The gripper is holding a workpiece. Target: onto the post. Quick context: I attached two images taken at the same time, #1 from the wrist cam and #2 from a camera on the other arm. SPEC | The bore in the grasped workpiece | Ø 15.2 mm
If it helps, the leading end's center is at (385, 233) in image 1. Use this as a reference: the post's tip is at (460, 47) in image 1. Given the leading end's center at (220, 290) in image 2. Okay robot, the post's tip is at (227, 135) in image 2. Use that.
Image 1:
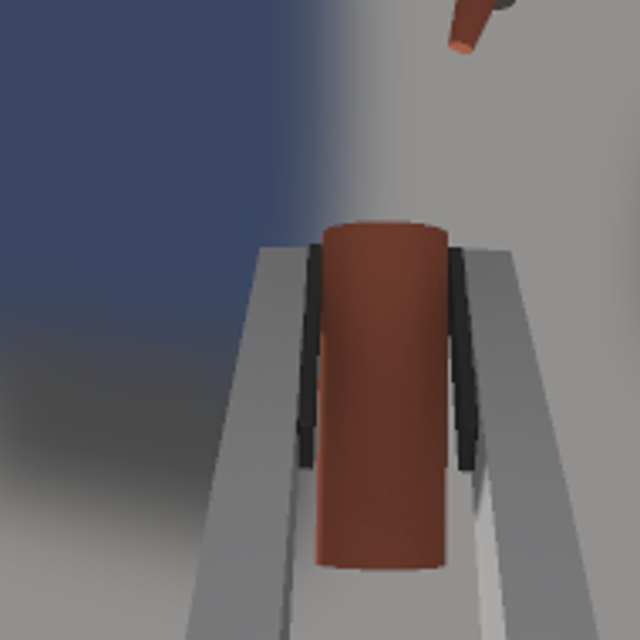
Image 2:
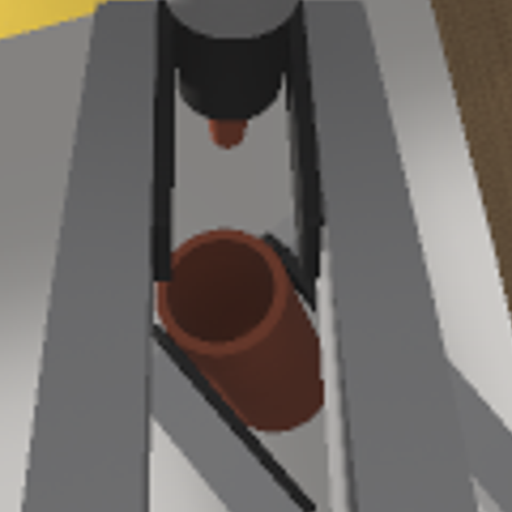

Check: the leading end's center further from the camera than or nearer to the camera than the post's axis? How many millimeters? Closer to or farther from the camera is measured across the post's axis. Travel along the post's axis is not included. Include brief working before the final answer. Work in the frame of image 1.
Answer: Image 1: leading end at (385, 233), post at (460, 47)
Image 2: leading end at (220, 290), post at (227, 135)
Let g be the gap along the axis, d the offset away from image 1's camera, and s the offset to the right in image 1
s ≈ -1.9 mm
In image 1 it looks 29.2 mm out along the axis: 0.92 g + 0.39 d = 29.2
In image 2 it looks 21.7 mm out along the axis: 0.61 g - 0.6 d - 0.52 s = 21.7
Solving: g = 32.4 mm, d = -1.6 mm
=> Nearer, 1.6 mm
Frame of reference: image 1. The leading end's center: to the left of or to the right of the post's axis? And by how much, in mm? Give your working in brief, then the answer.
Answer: Leading end at (385, 233), post at (460, 47)
Gap along the axis ≈ 32.3 mm
Pushed straight on, it lands at (450, 40)
Its miss has a component of 12.0 px to the left
Scale that way ≈ 6.4 px/mm
Offset = 12.0 / 6.4 = 1.9 mm
=> Left, 1.9 mm
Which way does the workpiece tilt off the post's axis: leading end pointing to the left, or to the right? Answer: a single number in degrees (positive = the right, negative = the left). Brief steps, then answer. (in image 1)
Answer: Leading end at (385, 233)
30 mm back along its center line: (382, 437)
If it were straight, that would be at (318, 426)
The difference has a component of 64.3 px to the right
At about 7.0 px/mm, that's 64.3 / 7.0 = 9.2 mm
Its tail end leans asin(9.2 / 30) = 18° that way, so its leading end points to the left
=> -18
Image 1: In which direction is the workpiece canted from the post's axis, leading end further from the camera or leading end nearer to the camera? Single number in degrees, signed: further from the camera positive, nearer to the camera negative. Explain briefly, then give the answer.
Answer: If it were straight, the workpiece would be seen about 76° from end-on
It's seen about 80° from end-on
Its tail end leans 80 - 76 = 4° further from the camera, so its leading end points nearer to the camera
=> -4
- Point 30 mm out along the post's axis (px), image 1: (401, 225)
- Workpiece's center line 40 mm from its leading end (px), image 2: (267, 365)
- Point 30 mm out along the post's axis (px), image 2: (223, 266)
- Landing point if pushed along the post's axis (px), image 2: (224, 151)
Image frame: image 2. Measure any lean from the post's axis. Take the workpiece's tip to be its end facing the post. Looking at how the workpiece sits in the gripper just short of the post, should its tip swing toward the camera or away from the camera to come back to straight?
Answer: Its tip should swing 14° away from the camera.
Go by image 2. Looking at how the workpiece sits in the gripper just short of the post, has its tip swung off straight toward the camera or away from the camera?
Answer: Its tip has swung 14° toward the camera.
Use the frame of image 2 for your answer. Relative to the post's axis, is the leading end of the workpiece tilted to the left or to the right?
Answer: Left
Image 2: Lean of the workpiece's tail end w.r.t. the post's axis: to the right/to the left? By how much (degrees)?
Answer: Right, 11°
